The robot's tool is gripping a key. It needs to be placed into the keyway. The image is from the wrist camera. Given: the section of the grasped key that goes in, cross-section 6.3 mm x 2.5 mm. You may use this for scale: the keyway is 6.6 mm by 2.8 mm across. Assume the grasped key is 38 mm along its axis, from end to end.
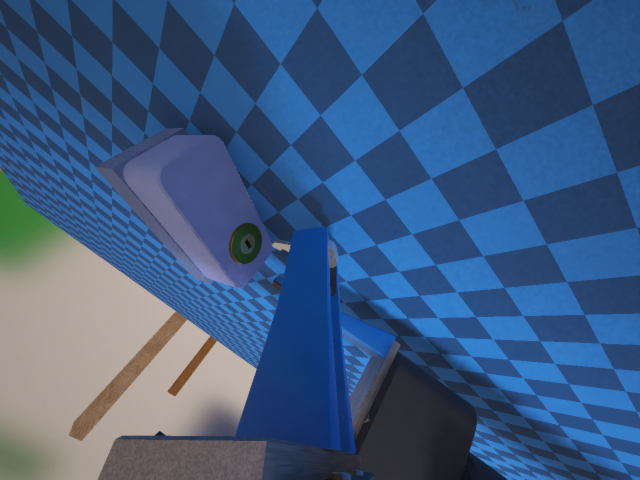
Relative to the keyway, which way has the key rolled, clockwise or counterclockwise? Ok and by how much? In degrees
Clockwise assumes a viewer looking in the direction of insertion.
Can't tell exactly from this view: somewhere between 20.0° clockwise and 13.0° counterclockwise. A closer look or another angle would help.
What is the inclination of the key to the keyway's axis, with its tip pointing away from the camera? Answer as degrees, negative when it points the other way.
-5.0
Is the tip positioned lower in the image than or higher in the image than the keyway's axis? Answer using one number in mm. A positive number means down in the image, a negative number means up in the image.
-3.4
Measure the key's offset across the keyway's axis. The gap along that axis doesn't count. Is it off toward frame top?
Yes
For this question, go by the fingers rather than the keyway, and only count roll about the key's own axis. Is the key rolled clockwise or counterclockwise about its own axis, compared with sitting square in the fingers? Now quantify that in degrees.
Unclear from this view: somewhere between 33.0° clockwise and 1.0° clockwise. I'd look again from closer, or from another side.
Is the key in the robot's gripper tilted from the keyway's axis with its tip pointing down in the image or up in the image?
down
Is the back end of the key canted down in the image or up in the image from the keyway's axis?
up
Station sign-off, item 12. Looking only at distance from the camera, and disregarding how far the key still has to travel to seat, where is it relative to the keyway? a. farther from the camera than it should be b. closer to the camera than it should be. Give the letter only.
b
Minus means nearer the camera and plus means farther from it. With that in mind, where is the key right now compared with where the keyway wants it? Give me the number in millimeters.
-2.5 mm
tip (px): (273, 244)
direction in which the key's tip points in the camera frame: [-0.92, -0.15, 0.36]
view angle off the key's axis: 57.4°
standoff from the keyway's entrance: 20.6 mm
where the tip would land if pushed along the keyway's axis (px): (246, 237)
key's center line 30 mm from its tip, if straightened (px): (319, 254)
